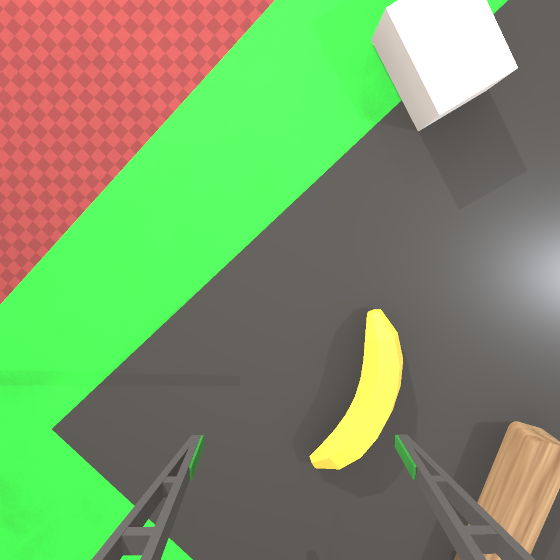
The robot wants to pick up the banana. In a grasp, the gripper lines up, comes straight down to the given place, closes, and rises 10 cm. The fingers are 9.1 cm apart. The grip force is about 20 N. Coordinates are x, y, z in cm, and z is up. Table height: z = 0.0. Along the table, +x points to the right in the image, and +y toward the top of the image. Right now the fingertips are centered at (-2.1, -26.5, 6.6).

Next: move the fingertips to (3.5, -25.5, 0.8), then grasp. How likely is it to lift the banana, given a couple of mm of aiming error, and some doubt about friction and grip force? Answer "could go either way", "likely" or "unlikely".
likely
